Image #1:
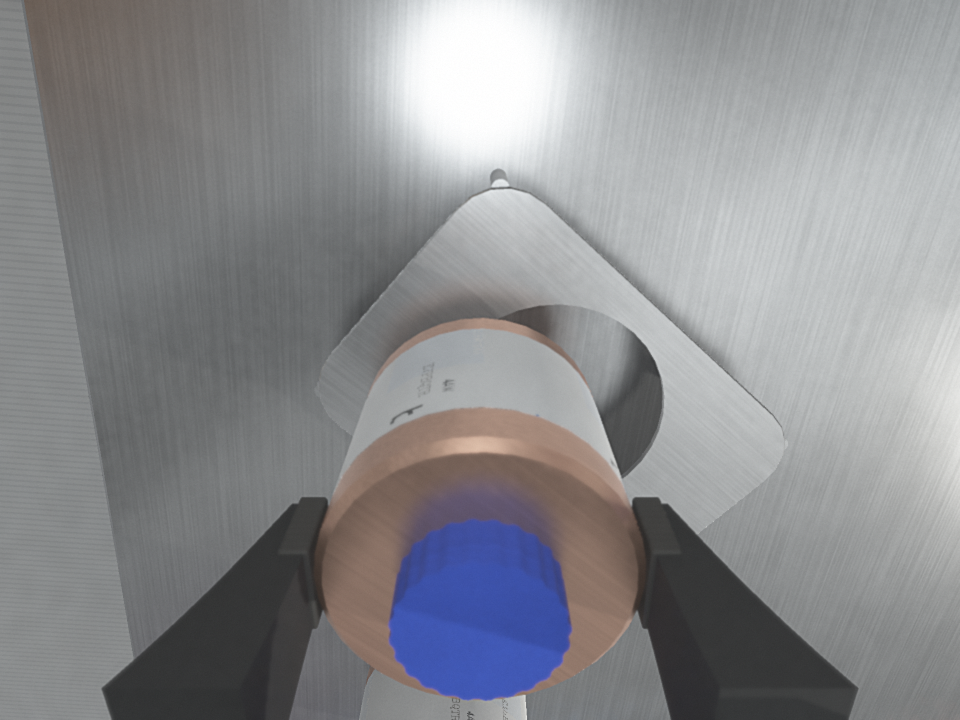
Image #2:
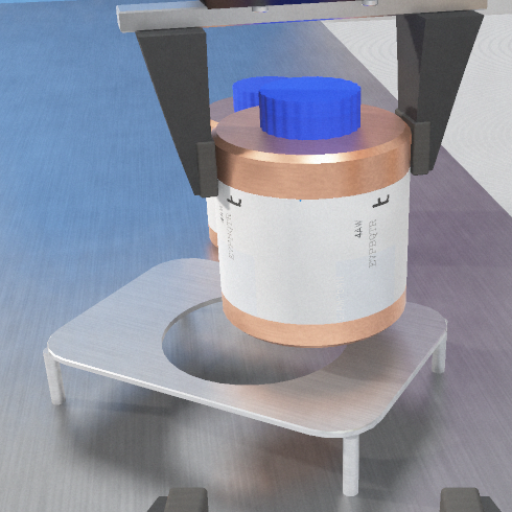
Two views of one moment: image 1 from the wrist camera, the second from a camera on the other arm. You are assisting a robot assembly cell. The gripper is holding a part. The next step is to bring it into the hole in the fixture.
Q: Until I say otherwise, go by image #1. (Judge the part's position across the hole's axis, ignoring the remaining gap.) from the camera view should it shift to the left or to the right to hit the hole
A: to the right

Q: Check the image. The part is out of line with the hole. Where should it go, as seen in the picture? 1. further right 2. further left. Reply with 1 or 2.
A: 1

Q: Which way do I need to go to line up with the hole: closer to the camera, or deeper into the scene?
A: Deeper into the scene.

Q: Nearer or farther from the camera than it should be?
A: nearer
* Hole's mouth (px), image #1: (551, 411)
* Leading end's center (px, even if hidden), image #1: (480, 423)
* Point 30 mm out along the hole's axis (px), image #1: (563, 464)
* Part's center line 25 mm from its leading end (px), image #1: (480, 470)
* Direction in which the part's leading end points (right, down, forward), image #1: [0.00, -0.40, 0.92]
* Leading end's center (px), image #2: (314, 304)
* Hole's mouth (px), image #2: (255, 334)
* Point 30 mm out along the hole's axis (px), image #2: (251, 258)
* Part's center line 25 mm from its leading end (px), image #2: (312, 241)
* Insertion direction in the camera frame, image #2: [0.01, 0.89, 0.46]
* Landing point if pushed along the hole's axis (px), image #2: (314, 327)
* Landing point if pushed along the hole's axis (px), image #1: (480, 408)
